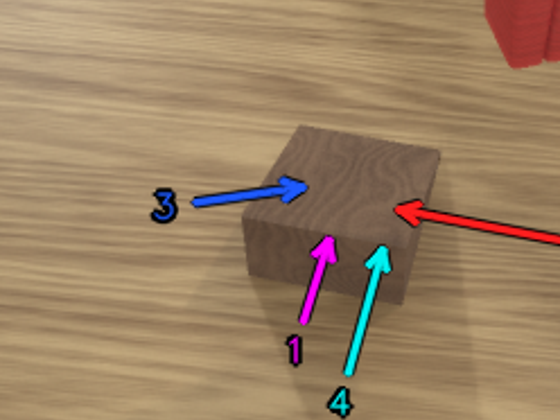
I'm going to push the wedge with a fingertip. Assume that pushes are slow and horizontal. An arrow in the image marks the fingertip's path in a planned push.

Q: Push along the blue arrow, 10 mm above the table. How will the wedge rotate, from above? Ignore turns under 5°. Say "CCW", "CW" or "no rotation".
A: CW
